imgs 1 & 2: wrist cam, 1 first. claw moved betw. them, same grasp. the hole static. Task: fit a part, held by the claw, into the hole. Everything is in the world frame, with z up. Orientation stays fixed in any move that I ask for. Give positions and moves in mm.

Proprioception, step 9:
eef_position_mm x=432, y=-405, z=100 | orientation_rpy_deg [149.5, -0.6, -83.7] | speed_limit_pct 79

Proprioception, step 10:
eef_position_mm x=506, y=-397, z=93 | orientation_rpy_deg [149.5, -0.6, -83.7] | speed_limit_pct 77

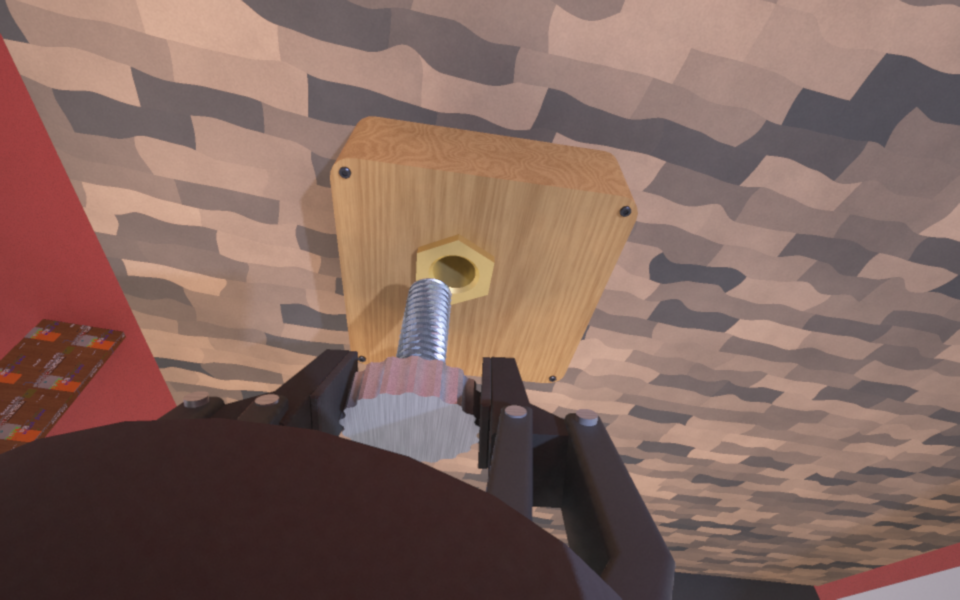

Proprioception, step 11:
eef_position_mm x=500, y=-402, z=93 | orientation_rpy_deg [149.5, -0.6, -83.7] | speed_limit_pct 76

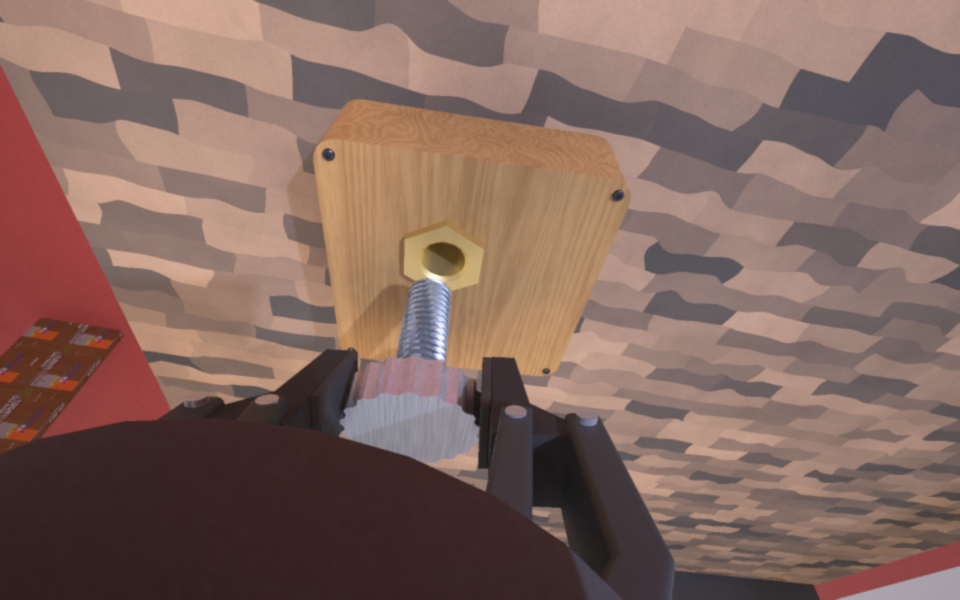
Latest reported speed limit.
76%
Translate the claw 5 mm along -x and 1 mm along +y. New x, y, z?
x=495, y=-401, z=93
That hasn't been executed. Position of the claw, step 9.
x=432, y=-405, z=100
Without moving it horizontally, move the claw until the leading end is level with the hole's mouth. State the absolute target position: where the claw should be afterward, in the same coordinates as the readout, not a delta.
x=500, y=-402, z=76
